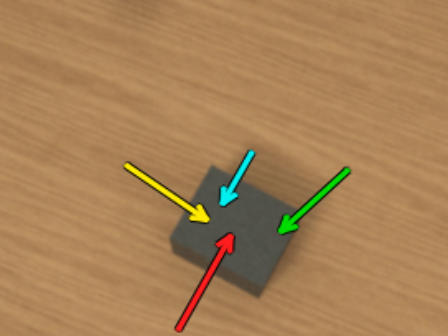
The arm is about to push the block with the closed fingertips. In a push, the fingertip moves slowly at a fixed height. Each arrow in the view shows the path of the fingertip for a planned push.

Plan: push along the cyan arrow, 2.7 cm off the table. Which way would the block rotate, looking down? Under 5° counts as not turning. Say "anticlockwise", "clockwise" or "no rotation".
anticlockwise
